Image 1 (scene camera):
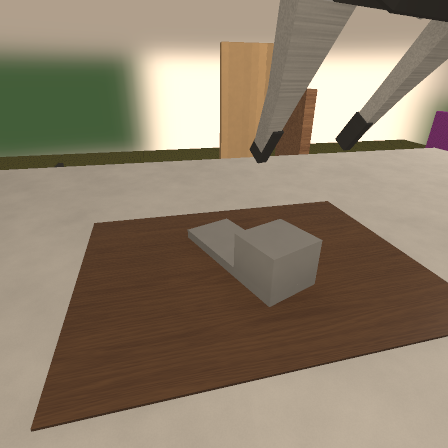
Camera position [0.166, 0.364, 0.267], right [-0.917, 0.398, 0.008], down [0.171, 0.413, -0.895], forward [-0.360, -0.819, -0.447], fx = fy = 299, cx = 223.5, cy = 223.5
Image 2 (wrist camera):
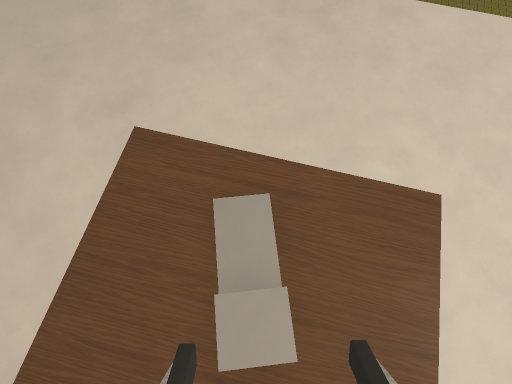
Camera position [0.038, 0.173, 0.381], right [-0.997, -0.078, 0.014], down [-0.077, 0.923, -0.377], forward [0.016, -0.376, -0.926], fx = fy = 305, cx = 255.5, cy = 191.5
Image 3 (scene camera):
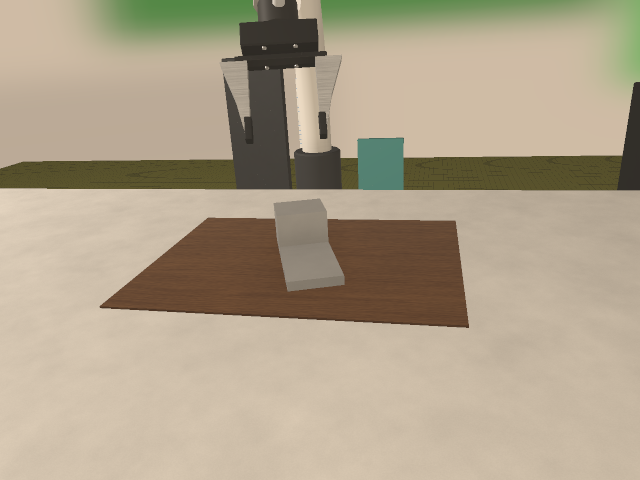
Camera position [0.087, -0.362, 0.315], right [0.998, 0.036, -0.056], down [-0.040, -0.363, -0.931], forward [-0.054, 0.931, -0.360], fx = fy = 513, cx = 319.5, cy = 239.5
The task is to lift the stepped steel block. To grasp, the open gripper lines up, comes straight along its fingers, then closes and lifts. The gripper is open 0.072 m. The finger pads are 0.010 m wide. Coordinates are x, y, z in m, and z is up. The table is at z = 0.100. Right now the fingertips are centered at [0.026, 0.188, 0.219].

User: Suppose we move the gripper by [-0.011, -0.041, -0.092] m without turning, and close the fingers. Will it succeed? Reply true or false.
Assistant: false

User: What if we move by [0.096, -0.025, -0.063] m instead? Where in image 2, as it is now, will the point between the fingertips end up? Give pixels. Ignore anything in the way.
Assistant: [133, 290]

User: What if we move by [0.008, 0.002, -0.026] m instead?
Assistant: [254, 350]

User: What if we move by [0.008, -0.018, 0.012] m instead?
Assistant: [259, 311]

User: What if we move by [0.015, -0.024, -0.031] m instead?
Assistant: [247, 300]
